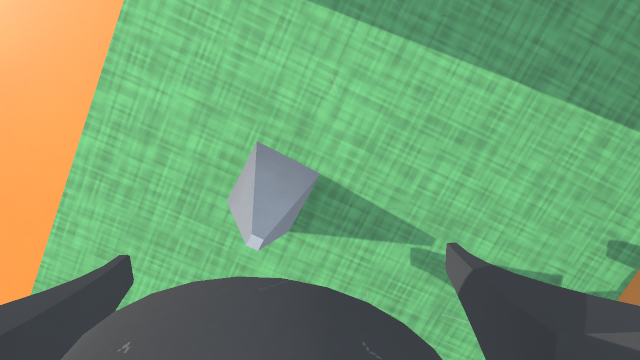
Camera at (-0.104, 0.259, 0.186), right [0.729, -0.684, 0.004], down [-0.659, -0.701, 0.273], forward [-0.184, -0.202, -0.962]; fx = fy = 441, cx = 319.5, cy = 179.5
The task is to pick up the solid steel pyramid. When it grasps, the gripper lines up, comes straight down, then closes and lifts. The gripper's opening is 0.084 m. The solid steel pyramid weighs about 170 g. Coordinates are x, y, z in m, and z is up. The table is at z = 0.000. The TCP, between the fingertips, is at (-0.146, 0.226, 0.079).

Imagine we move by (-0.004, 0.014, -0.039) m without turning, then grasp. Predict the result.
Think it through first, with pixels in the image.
Open fingertips: (138, 196) and (379, 187)
Their height above the table: 0.040 m
Way in: clear.
The fingers overlap it by 0.007 m from their tips.
They meet a corner or a slope.
That's too steep for friction to hold.
Answer: It slips out as the fingers close.

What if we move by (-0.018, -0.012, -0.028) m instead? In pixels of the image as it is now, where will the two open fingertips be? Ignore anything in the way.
(159, 286) and (405, 277)

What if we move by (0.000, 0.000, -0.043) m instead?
(180, 212) and (412, 203)

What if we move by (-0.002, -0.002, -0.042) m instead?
(180, 220) and (412, 211)

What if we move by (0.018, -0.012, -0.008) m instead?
(217, 244) and (514, 233)

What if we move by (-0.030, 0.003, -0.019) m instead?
(86, 293) and (348, 284)

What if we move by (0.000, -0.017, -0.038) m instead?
(210, 249) and (445, 240)

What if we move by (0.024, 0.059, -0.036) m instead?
(83, 39) and (354, 28)
